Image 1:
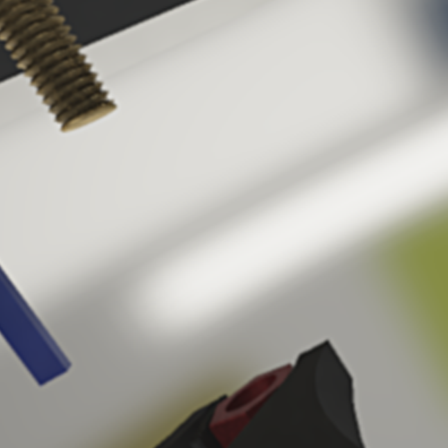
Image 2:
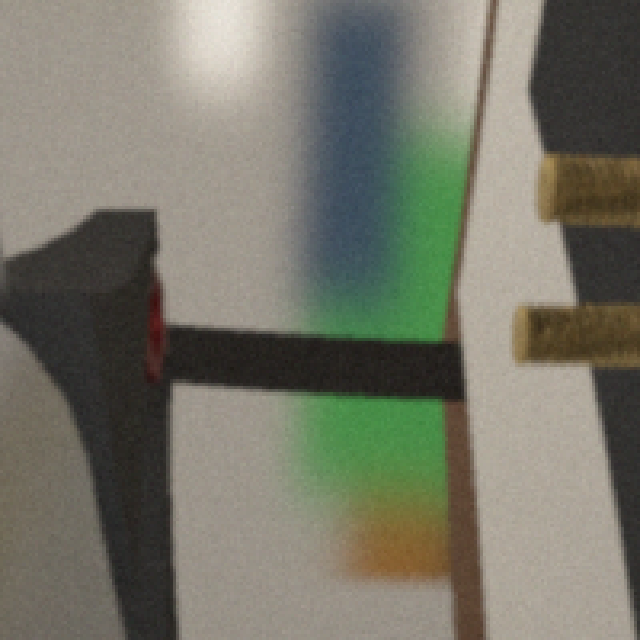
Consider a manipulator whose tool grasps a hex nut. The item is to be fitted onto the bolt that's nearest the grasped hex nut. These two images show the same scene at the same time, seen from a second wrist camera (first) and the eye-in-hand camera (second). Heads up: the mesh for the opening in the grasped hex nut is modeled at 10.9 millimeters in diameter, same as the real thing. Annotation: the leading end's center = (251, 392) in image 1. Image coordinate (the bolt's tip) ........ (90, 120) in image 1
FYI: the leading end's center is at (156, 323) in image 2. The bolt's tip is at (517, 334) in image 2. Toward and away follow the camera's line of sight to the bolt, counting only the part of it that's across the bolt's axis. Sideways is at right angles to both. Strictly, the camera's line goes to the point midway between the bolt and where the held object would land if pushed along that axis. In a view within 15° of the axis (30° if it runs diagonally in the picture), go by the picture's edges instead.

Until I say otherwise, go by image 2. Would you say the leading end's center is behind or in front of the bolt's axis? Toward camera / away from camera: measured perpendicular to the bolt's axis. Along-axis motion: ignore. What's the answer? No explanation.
In front
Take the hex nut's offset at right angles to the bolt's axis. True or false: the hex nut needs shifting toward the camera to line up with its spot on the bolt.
False
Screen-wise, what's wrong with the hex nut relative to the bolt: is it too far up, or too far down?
It's too far down on the screen.
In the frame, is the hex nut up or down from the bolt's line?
It's down from the line in the frame.
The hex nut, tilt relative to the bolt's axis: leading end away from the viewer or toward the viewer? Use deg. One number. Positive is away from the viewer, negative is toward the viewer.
2
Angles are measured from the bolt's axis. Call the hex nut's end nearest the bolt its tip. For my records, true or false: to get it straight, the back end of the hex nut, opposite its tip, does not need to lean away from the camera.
False
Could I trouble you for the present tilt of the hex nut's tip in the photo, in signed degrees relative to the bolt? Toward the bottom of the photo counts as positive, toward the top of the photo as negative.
-5°
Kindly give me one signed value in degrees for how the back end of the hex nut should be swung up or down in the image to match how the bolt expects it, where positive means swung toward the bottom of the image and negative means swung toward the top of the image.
-5°
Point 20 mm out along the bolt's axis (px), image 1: (156, 225)
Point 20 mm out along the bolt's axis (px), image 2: (386, 329)
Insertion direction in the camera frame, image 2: [1.00, 0.05, -0.03]
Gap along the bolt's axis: 5.43 cm
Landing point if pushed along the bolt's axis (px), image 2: (521, 344)
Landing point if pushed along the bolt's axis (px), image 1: (79, 123)
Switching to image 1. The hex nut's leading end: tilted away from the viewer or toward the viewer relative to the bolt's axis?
Away
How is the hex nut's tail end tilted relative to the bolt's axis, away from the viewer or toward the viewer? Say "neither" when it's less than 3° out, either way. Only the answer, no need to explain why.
Toward
